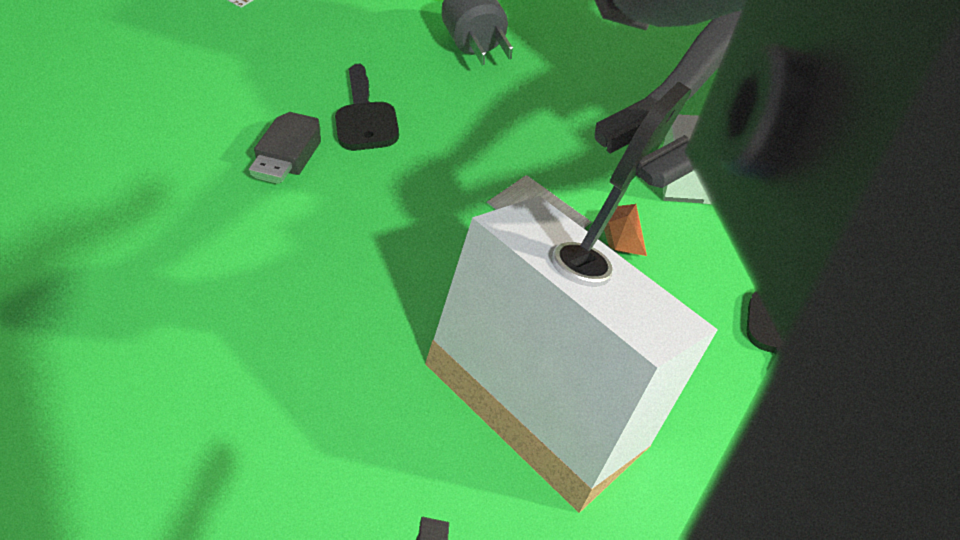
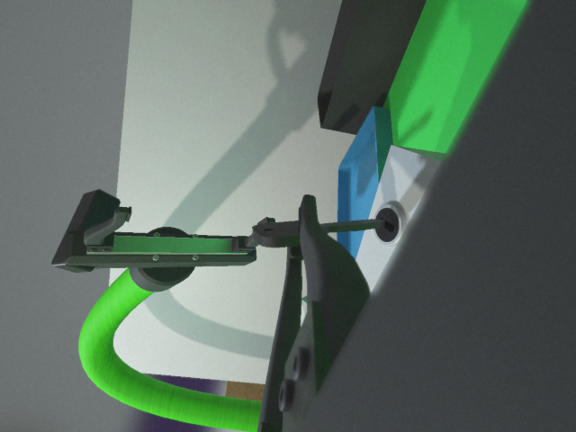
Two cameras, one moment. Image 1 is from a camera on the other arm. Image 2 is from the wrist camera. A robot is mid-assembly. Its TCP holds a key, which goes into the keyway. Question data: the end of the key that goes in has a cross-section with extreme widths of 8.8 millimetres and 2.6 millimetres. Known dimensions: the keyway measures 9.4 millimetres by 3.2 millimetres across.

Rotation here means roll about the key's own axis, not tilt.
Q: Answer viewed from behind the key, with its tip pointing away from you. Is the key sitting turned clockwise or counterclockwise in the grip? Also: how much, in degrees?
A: counterclockwise, 25 deg

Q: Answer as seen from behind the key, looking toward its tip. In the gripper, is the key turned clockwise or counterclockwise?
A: counterclockwise

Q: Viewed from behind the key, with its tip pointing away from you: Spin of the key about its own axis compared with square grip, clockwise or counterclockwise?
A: counterclockwise

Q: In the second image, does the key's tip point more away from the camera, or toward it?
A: away

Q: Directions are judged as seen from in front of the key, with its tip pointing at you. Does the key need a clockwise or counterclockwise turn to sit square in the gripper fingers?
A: counterclockwise
